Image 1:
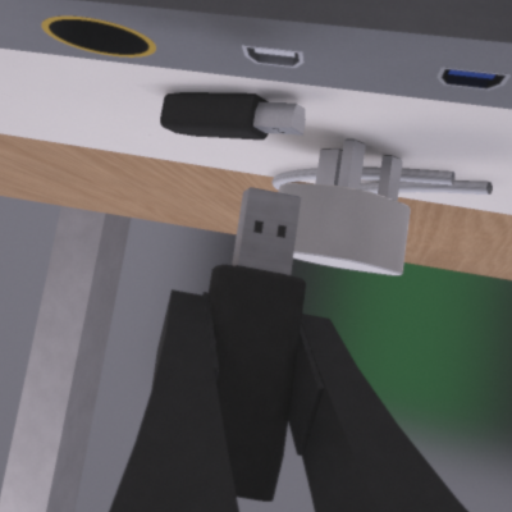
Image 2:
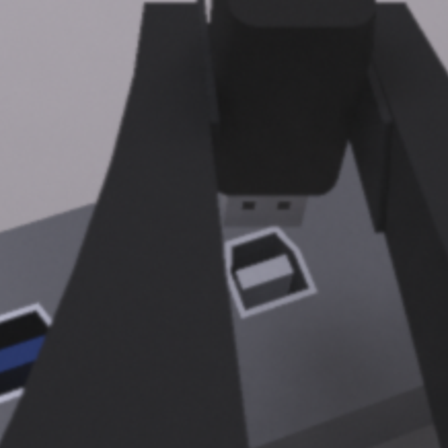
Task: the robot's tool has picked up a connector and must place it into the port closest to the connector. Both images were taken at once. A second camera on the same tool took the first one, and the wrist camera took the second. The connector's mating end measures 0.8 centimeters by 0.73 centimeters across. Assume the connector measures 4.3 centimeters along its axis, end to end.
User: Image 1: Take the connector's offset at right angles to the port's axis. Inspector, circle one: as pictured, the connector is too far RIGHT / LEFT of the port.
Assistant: Right
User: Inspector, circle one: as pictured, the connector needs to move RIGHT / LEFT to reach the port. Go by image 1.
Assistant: Left
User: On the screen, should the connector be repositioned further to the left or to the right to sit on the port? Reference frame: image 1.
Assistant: It should be repositioned further to the left.
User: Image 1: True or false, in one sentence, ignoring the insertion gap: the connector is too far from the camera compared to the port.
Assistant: False, it is not too far from the camera.
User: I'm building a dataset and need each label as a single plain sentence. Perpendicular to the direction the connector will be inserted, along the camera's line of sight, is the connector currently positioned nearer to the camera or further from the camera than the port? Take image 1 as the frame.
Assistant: It is positioned nearer to the camera.
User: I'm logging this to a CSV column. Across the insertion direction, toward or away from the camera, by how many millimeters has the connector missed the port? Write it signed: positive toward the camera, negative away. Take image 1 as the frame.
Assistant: 1
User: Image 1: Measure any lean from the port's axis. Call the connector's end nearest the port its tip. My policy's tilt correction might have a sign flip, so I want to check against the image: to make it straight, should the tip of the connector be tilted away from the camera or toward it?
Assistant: The tip should be tilted toward the camera.
